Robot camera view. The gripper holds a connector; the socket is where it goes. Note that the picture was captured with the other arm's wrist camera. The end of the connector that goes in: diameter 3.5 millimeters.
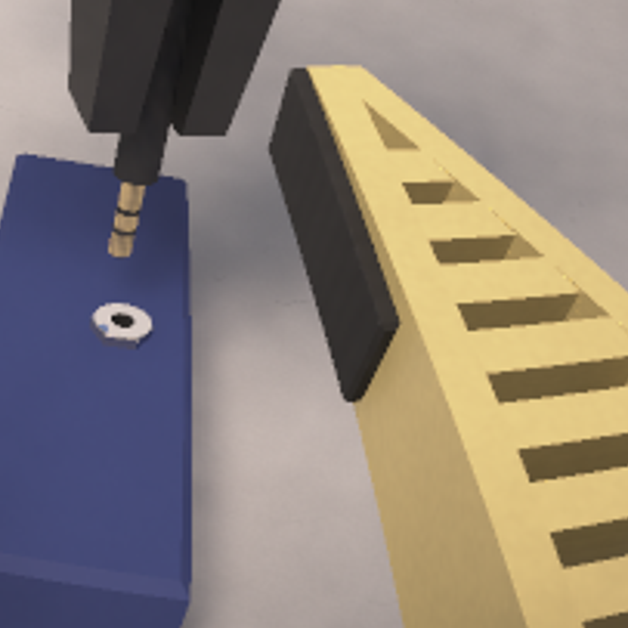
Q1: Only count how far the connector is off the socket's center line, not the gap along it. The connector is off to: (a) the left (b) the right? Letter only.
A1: a
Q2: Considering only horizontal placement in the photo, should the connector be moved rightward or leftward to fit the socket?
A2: It should be moved rightward.
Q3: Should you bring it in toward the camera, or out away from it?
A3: In toward the camera
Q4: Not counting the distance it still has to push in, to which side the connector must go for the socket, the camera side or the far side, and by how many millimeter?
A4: To the camera side, 7.7 mm.
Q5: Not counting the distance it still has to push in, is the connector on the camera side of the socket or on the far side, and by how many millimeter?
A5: On the far side, 7.7 mm.
